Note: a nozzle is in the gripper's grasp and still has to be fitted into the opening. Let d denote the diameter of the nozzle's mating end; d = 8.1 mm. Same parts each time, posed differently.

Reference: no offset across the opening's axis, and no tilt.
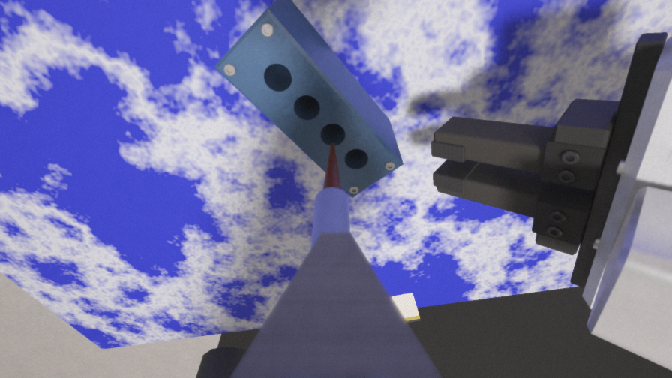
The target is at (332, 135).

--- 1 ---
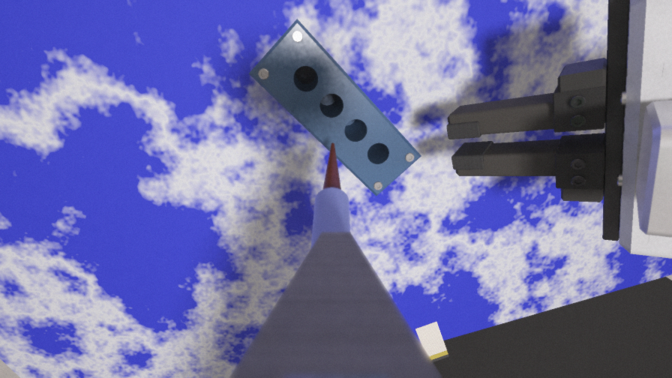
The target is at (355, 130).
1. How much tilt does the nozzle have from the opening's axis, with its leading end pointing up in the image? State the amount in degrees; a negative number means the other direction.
13

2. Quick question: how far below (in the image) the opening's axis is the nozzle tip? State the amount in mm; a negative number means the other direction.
0.9

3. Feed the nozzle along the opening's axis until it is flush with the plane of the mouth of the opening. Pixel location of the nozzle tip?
(329, 132)

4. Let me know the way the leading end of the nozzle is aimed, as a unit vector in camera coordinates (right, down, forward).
[0.00, -0.60, 0.80]

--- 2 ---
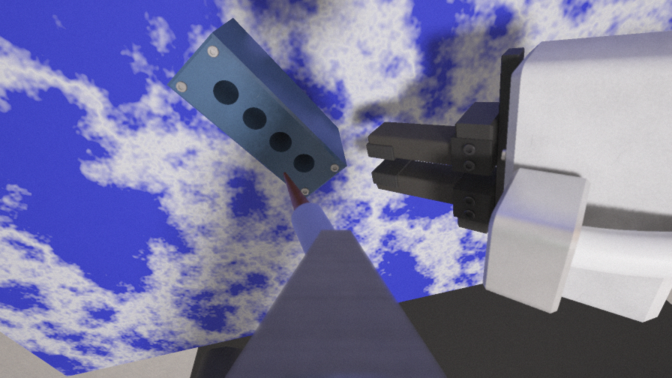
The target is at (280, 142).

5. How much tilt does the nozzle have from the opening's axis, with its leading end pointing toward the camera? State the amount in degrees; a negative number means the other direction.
-10

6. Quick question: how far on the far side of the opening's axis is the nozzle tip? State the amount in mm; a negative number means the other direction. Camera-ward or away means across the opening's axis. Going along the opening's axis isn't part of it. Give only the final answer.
2.0

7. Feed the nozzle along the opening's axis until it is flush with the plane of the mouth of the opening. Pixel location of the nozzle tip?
(286, 146)

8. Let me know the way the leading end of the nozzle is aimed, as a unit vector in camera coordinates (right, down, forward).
[-0.33, -0.42, 0.84]
